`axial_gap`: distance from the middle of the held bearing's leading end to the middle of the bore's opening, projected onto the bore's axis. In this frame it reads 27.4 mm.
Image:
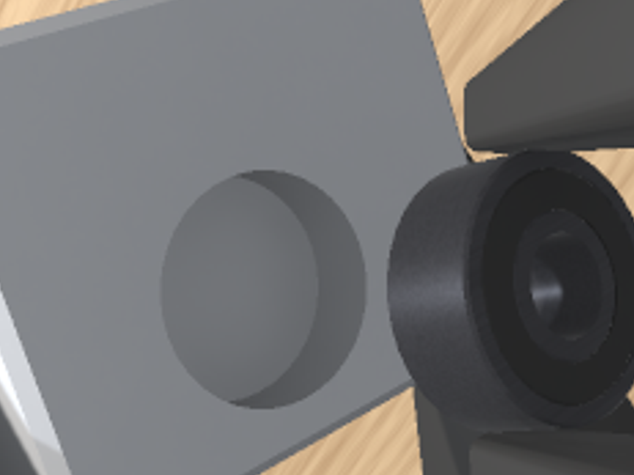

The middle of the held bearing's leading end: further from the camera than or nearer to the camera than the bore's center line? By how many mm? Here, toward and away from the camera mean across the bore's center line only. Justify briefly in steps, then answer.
Leading end at [489, 297], bore at [269, 289]
Gap along the axis ≈ 27.4 mm
Pushed straight in, it lands at [303, 293]
Its miss has a component of 33.6 px further from the camera
Scale that way ≈ 8.81 px/mm
Offset = 33.6 / 8.81 = 3.8 mm
=> Further, 3.8 mm

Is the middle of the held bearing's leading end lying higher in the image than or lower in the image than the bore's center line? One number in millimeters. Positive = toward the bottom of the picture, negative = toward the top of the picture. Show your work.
Leading end at [489, 297], bore at [269, 289]
Gap along the axis ≈ 27.4 mm
Pushed straight in, it lands at [303, 293]
Its miss has a component of 3.7 px toward the bottom of the picture
Scale that way ≈ 10.35 px/mm
Offset = 3.7 / 10.35 = 0.4 mm
=> +0.4

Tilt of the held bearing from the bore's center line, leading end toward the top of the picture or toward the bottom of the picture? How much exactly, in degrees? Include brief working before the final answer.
Leading end at [489, 297]
10 mm back along its center line: [579, 283]
If it were straight, that would be at [575, 299]
The difference has a component of 15.6 px toward the top of the picture
At about 12.94 px/mm, that's 15.6 / 12.94 = 1.2 mm
Its back end leans asin(1.2 / 10) = 7° that way, so its leading end points toward the bottom of the picture
=> Down, 7°

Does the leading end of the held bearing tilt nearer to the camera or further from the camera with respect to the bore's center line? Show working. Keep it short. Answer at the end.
If it were straight, the held bearing would be seen about 41° from end-on
It's seen about 45° from end-on
Its back end leans 45 - 41 = 4° further from the camera, so its leading end points nearer to the camera
=> Nearer
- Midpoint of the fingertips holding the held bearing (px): [503, 292]
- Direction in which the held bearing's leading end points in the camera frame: [-0.72, 0.14, 0.68]
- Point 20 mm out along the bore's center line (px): [397, 291]
